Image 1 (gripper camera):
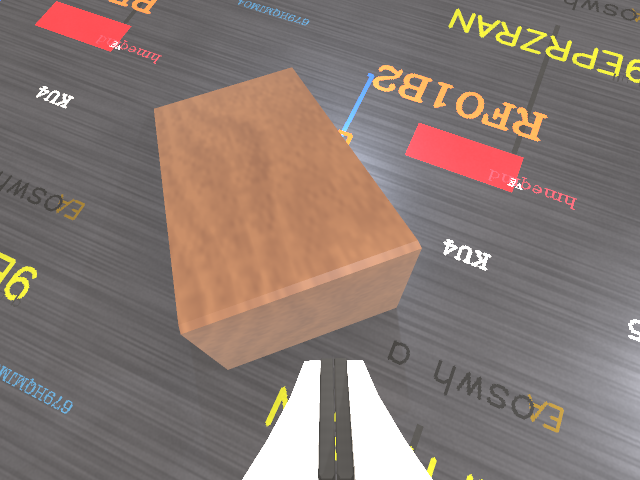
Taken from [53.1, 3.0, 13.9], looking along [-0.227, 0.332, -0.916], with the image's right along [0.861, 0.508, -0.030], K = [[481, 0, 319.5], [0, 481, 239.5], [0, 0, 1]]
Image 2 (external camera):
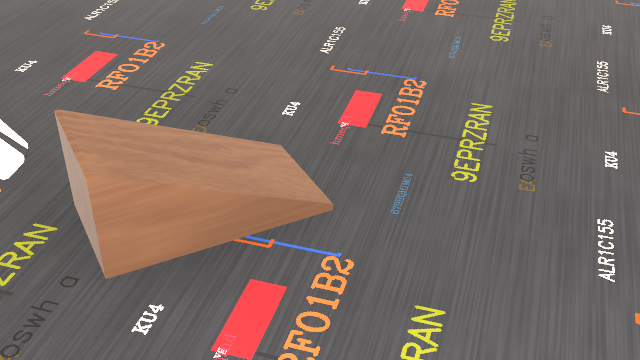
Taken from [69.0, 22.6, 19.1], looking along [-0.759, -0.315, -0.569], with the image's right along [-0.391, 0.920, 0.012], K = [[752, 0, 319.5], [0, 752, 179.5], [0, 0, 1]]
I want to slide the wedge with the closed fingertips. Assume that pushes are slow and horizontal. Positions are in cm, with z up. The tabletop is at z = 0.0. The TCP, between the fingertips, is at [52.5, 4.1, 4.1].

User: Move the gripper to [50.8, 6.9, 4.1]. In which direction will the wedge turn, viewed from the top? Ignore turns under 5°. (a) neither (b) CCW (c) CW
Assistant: b

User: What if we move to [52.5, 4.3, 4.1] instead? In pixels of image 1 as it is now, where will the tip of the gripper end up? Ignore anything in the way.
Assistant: [340, 369]

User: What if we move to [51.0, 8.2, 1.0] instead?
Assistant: [359, 243]

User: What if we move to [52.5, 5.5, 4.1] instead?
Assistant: [368, 319]

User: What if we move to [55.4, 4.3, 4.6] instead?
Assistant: [485, 452]

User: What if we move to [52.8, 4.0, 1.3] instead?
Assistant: [342, 405]

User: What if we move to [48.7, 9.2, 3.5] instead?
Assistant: [305, 134]
